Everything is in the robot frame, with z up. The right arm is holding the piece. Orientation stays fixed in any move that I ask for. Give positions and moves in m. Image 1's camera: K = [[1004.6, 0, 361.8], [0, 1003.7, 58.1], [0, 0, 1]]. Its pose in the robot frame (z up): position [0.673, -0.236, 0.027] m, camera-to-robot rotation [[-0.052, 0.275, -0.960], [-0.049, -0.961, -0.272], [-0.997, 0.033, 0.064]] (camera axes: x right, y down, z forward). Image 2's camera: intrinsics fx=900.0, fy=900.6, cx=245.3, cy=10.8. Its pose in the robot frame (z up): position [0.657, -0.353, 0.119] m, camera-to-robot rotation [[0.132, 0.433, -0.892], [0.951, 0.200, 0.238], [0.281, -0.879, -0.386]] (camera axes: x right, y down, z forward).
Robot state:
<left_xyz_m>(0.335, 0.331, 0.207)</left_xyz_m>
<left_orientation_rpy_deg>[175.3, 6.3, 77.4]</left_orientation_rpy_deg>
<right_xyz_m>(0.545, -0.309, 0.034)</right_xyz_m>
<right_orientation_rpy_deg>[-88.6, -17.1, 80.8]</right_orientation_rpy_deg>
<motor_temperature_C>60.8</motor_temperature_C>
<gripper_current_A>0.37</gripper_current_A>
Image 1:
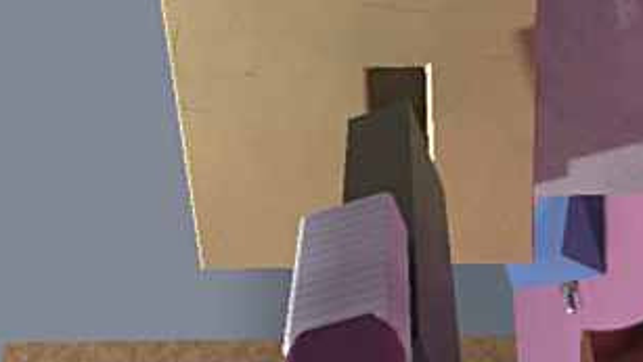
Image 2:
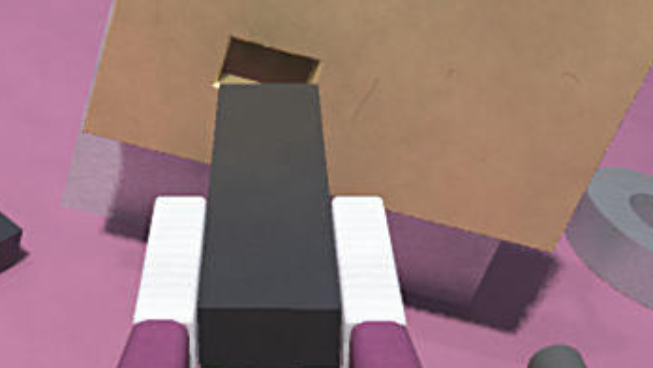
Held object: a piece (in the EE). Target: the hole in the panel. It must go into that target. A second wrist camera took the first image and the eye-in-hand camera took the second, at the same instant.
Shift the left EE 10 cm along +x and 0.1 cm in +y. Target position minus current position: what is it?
(0.100, 0.001, 0.000)
